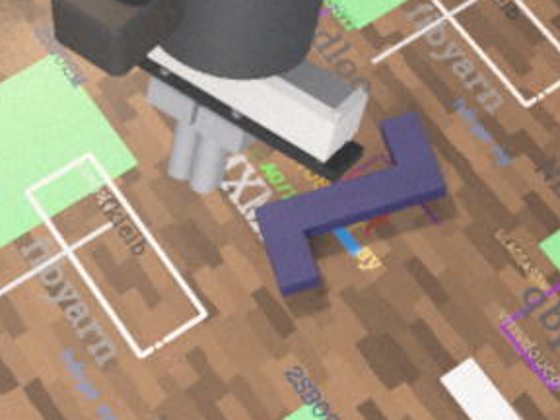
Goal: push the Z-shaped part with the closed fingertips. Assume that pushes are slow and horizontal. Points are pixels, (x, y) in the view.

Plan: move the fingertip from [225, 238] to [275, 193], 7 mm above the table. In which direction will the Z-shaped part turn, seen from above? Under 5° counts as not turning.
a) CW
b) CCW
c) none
a
